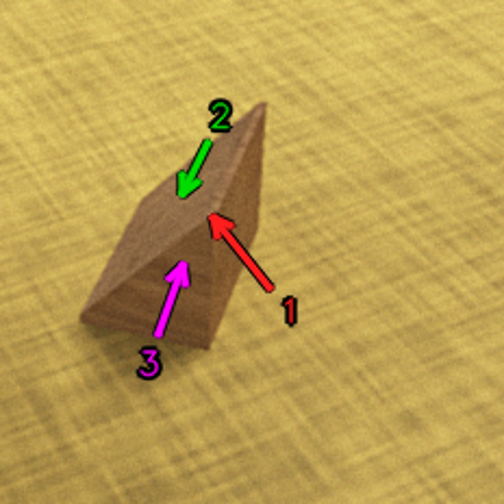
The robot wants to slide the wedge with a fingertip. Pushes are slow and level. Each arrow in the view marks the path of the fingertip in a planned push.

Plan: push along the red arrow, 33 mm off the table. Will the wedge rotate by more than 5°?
Yes.
